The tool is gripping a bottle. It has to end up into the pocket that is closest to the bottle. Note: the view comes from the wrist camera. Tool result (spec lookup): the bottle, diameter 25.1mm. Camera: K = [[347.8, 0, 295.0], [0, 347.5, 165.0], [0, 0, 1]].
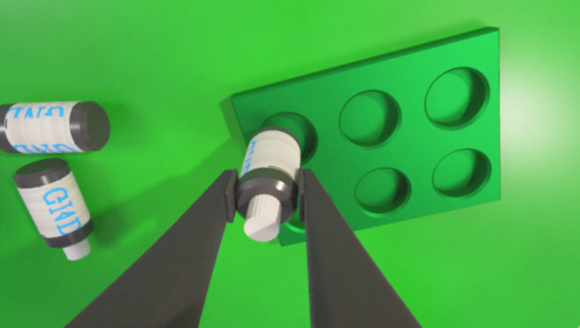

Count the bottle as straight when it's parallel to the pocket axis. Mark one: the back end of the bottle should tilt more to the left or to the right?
right

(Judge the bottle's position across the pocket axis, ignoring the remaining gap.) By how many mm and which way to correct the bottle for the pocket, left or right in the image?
5.9 mm right

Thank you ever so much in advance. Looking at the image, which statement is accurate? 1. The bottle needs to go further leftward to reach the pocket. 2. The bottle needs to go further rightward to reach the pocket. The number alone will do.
2

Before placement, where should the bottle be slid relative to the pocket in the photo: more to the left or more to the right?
It should be slid more to the right.

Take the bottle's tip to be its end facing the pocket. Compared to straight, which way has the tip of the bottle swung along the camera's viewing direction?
Toward the camera
